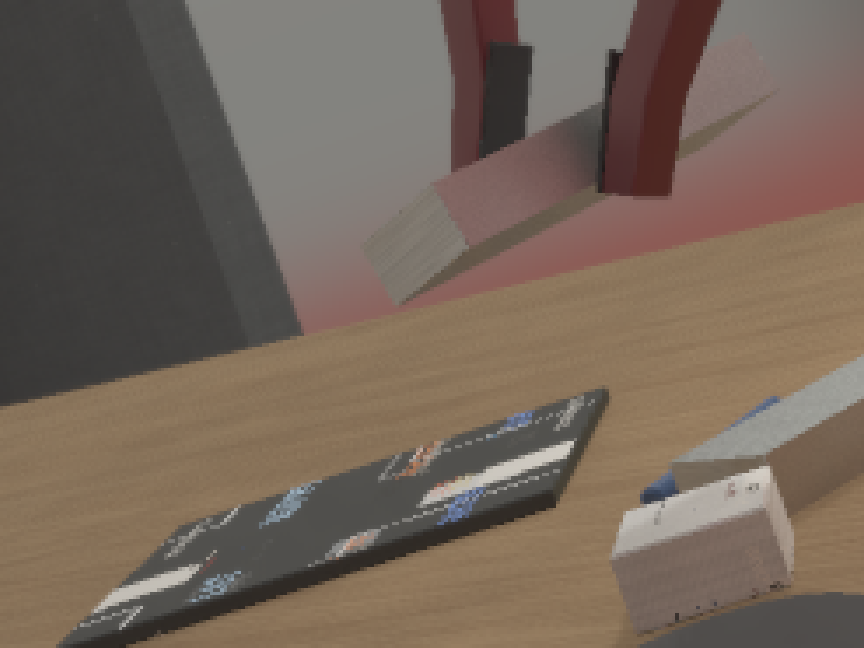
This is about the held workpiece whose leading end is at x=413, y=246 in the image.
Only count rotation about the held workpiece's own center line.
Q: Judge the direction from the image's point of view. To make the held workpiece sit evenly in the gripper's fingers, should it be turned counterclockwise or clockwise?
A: Clockwise

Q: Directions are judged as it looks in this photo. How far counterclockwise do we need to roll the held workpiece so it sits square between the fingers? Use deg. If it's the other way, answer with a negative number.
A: -31
